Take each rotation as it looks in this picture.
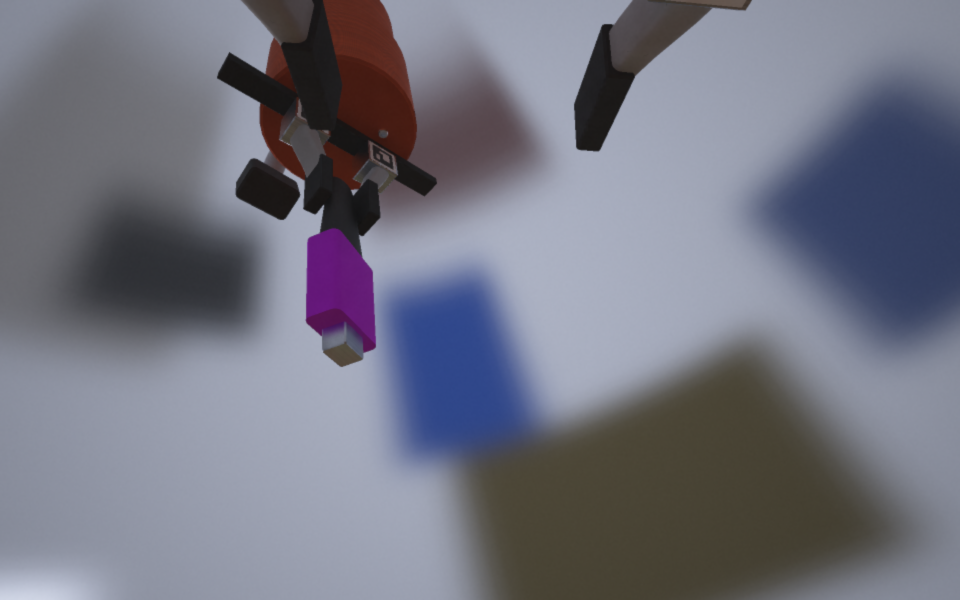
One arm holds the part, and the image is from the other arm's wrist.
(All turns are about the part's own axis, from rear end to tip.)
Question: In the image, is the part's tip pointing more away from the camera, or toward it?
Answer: toward
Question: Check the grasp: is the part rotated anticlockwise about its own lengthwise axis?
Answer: no
